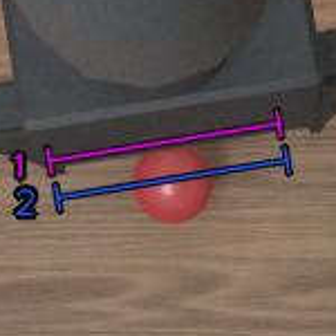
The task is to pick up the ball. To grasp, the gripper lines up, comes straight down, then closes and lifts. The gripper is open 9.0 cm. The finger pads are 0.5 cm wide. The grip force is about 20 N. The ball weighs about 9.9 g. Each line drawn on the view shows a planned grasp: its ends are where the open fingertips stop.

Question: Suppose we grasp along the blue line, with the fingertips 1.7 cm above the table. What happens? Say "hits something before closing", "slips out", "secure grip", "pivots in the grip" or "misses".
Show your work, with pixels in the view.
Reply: Open fingertips: (57, 197) and (286, 160)
Way in: clear.
The fingers overlap it by 1.5 cm from their tips.
Width at the pads: 3.1 cm
Once gripped, the pads press on it about 10° from head-on.
Weight: about 9.9 g
Center of mass: (172, 182), 0.1 cm horizontally from the middle of where it's gripped
The pads can hold that.
Answer: secure grip
